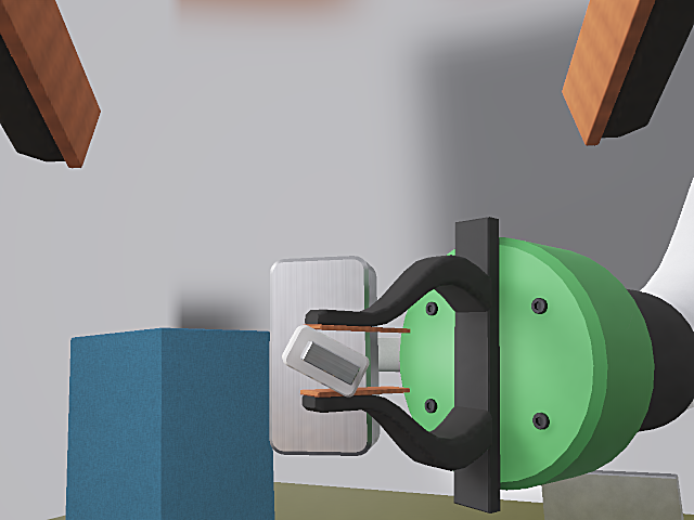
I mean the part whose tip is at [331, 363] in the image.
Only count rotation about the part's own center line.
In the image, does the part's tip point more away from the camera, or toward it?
Toward
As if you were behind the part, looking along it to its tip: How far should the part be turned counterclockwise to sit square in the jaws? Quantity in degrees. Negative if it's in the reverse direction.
-26
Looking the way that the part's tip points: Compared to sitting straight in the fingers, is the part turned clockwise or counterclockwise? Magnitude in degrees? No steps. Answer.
26° counterclockwise
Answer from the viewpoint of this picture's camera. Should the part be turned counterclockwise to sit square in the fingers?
Yes
